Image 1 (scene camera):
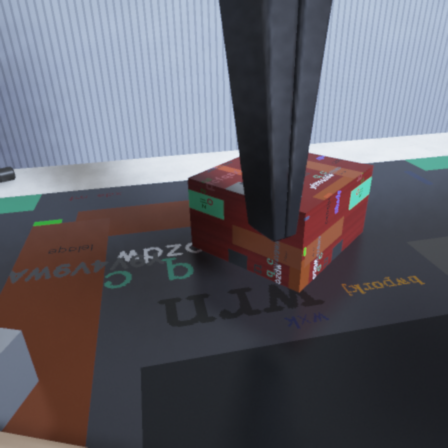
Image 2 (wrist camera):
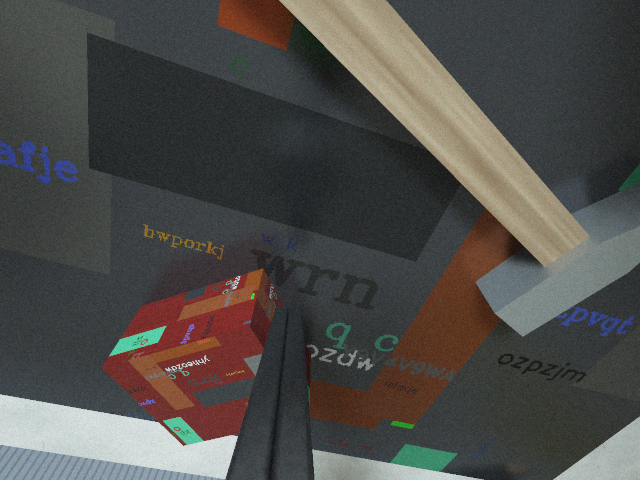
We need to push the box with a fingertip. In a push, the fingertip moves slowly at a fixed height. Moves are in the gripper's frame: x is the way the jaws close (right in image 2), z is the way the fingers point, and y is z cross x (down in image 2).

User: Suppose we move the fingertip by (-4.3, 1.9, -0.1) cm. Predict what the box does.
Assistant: It slides, and turns counterclockwise by about 30° (seen from above).

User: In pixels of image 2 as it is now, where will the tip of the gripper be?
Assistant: (189, 353)

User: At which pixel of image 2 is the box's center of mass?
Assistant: (222, 359)

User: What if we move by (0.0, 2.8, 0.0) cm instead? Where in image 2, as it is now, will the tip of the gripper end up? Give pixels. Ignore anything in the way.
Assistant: (291, 365)

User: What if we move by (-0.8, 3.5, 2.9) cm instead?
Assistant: (280, 325)
